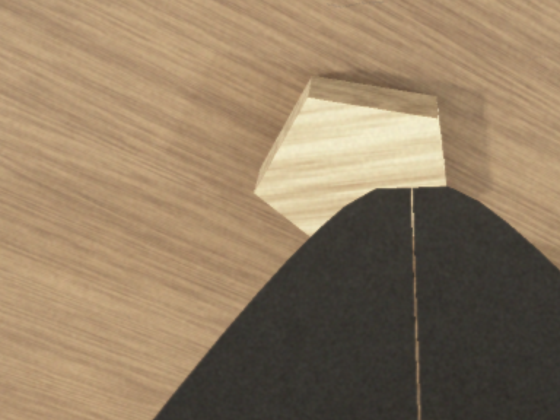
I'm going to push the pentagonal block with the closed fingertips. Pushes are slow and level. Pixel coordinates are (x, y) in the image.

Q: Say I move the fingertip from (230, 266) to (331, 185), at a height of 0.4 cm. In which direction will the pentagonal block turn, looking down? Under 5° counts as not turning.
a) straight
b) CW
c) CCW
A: a
